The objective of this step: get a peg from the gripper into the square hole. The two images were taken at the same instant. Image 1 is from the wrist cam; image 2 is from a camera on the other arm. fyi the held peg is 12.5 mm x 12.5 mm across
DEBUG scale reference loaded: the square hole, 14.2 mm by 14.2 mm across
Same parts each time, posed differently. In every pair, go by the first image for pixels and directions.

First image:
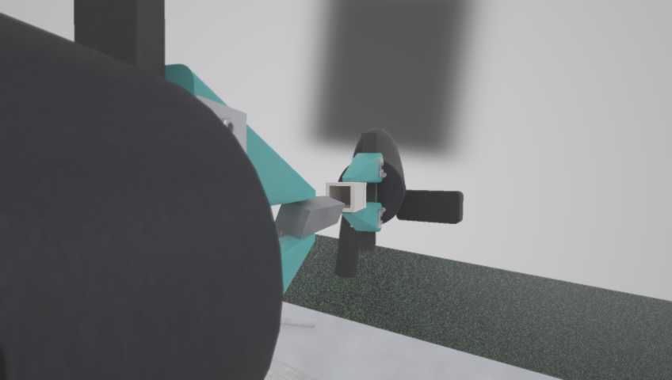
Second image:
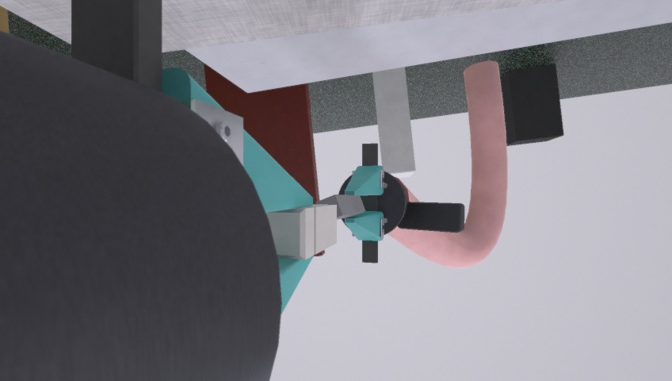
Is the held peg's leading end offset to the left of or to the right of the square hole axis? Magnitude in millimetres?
0.2 mm left

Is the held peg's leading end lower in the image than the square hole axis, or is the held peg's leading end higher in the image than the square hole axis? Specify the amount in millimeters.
6.7 mm lower

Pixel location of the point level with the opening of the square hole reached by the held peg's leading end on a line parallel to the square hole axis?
(339, 207)

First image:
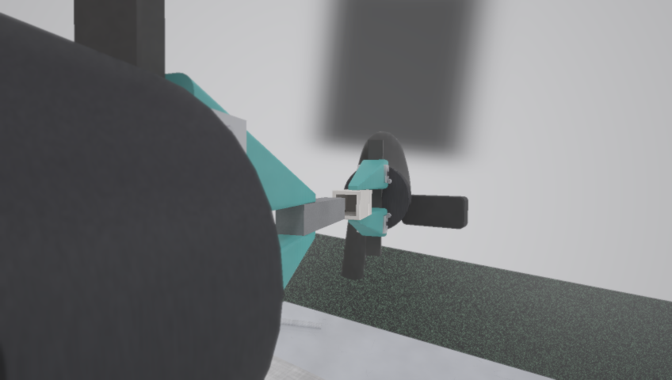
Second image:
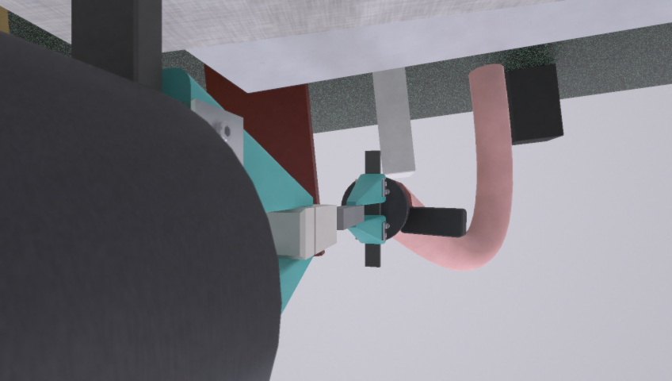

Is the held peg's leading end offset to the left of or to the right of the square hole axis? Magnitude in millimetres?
0.0 mm

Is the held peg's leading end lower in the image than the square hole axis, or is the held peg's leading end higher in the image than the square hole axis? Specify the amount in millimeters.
0.0 mm

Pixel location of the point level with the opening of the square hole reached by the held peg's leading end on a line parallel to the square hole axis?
(345, 205)
